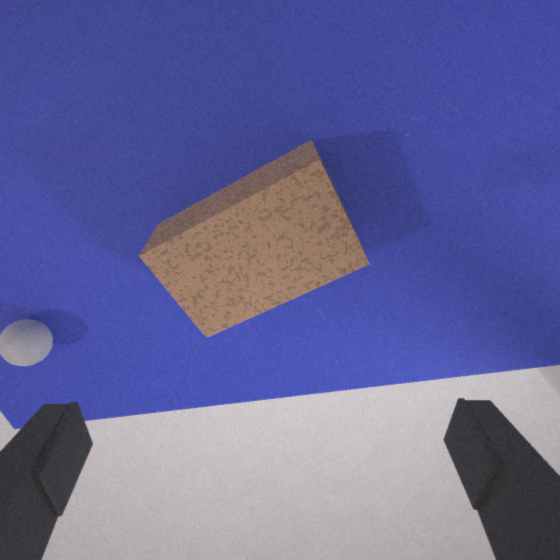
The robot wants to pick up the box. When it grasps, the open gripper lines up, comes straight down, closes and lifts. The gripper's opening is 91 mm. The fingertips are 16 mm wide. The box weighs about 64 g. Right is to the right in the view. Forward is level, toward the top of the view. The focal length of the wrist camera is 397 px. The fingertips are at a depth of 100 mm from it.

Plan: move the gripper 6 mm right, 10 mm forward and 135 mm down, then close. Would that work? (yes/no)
no

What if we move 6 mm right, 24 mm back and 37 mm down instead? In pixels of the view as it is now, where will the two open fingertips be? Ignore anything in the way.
(160, 380) and (411, 378)

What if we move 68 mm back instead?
(138, 556) and (405, 551)

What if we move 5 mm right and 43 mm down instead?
(151, 318) and (417, 317)

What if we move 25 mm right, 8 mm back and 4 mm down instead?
(192, 428) and (525, 425)
